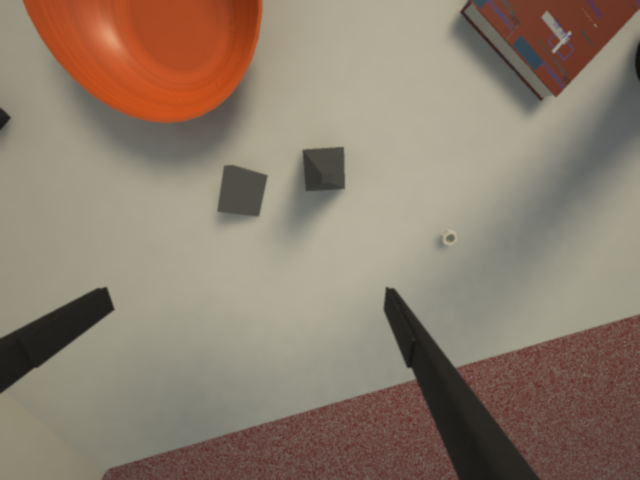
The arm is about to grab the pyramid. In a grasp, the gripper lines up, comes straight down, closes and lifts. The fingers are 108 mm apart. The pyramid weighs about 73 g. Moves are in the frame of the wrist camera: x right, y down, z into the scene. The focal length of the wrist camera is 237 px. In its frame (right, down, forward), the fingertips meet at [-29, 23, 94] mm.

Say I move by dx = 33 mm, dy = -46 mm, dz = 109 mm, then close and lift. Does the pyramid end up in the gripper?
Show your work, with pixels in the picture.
Open fingertips: [261, 212] and [388, 212]
Their height above the table: 78 mm
Way in: clear.
Between the pads: nothing. They close 17 mm to the side of it.
Answer: No
